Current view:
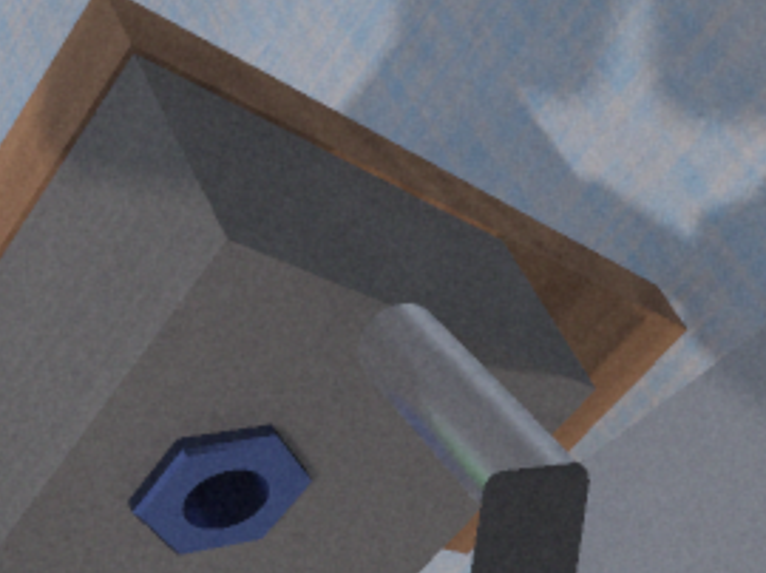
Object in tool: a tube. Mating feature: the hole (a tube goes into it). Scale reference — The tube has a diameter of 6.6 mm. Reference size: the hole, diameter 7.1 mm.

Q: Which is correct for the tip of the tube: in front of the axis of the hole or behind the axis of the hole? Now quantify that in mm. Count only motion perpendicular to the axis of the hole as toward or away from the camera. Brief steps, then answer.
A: Tip at (399, 345), hole at (226, 500)
Gap along the axis ≈ 3.2 mm
Pushed straight in, it lands at (383, 315)
Its miss has a component of 102.9 px toward the viewer
Scale that way ≈ 8.46 px/mm
Offset = 102.9 / 8.46 = 12.2 mm
Final answer: 12.2 mm in front
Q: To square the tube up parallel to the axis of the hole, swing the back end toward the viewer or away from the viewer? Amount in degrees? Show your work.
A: Tip at (399, 345)
10 mm back along its center line: (461, 412)
If it were straight, that would be at (454, 444)
The difference has a component of 22.4 px toward the viewer
At about 8.74 px/mm, that's 22.4 / 8.74 = 2.6 mm
Its back end leans asin(2.6 / 10) = 15° that way, so its tip points away from the viewer
Final answer: 15° away
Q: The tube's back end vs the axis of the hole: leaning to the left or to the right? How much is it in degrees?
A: 7° right
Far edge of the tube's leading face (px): (414, 379)
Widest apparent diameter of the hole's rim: 90 px
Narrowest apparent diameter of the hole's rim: 54 px
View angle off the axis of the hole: 53°
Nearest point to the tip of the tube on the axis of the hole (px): (239, 529)
